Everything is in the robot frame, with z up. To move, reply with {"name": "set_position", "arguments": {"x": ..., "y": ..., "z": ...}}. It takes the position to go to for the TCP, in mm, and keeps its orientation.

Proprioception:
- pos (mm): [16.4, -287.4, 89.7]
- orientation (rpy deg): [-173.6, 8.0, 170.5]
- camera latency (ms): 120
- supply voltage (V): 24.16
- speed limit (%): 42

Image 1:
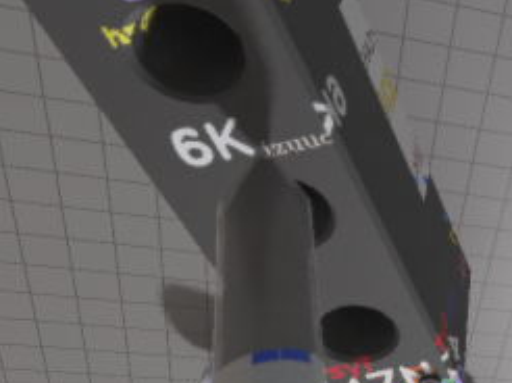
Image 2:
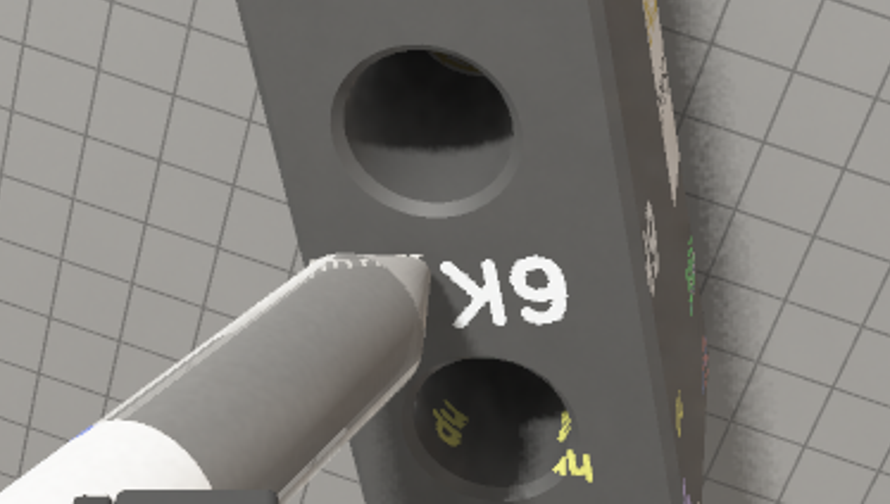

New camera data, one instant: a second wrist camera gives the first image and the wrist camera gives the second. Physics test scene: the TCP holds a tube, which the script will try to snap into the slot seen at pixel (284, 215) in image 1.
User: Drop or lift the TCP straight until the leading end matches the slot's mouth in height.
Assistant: {"name": "set_position", "arguments": {"x": 16.4, "y": -287.4, "z": 87.7}}
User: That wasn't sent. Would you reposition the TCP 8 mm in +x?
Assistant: {"name": "set_position", "arguments": {"x": 24.4, "y": -287.4, "z": 89.7}}
